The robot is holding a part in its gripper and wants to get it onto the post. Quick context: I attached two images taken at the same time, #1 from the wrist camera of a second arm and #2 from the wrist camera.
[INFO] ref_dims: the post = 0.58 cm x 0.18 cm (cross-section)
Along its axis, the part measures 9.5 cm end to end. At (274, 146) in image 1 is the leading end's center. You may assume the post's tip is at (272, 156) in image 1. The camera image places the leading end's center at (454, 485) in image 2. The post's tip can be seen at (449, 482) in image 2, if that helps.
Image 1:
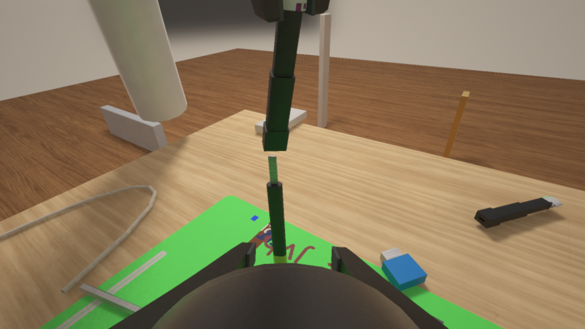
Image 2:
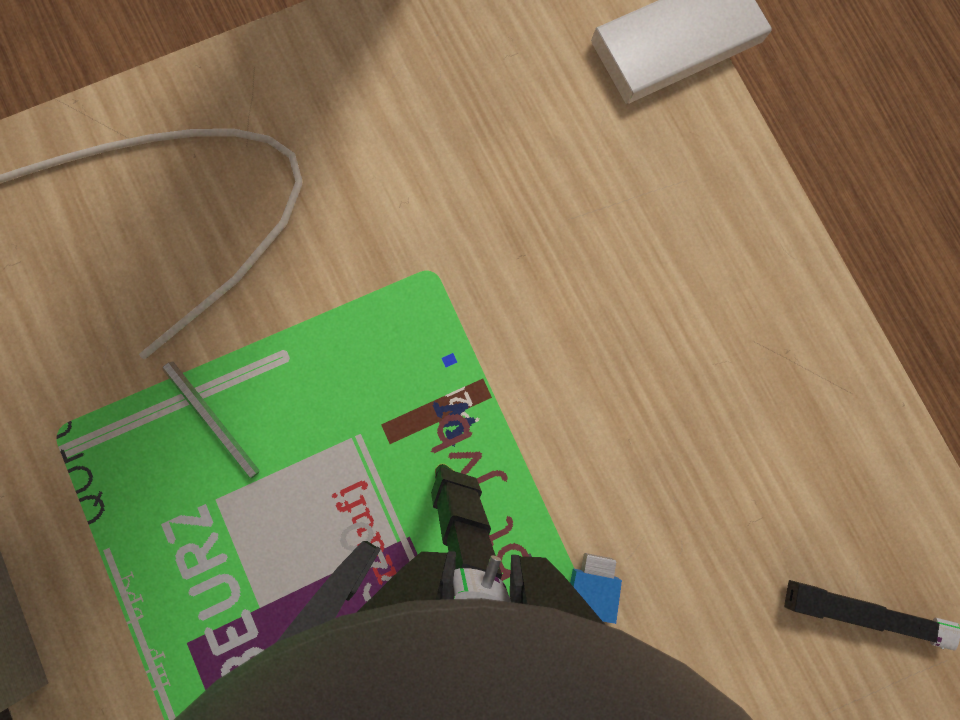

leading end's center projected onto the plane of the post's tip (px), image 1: (274, 156)
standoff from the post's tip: 0.76 cm
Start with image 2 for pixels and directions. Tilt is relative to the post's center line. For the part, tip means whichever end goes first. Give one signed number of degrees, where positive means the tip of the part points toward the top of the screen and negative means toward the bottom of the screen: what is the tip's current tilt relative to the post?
14
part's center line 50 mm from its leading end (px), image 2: (466, 534)
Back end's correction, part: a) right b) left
b
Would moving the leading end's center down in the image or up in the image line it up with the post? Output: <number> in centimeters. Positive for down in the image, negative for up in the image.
-0.09
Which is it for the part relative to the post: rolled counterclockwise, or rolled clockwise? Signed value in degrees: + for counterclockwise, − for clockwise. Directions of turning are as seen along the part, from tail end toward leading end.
17
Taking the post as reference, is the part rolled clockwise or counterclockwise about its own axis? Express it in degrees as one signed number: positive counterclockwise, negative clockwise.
17
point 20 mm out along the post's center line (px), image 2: (450, 485)
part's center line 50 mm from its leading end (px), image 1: (282, 74)
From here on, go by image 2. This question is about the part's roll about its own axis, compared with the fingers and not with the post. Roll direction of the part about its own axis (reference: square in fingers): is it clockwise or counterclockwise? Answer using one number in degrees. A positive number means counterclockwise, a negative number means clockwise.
-17
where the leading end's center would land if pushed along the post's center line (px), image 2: (453, 484)
